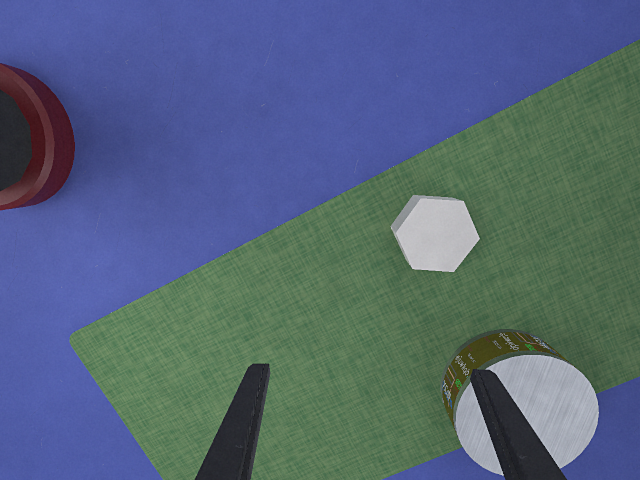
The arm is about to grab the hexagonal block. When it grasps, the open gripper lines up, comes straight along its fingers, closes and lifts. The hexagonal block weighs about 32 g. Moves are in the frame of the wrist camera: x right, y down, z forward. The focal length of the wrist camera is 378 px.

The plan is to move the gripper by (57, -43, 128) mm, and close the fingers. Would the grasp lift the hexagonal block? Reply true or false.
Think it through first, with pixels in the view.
Open fingertips: (387, 229) and (480, 230)
Their height above the table: 10 mm
Way in: clear.
The fingers overlap it by 15 mm from their tips.
Width at the pads: 48 mm
Once gripped, the pads press on it head-on.
Weight: about 32 g
Center of mass: (432, 232)
The pads can hold that.
Answer: true

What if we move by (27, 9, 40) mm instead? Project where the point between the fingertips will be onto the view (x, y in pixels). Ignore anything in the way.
(424, 357)

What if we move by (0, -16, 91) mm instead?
(346, 280)

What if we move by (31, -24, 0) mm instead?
(479, 287)

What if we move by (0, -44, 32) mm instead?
(357, 221)

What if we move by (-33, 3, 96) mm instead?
(285, 314)

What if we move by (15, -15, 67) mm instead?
(382, 288)
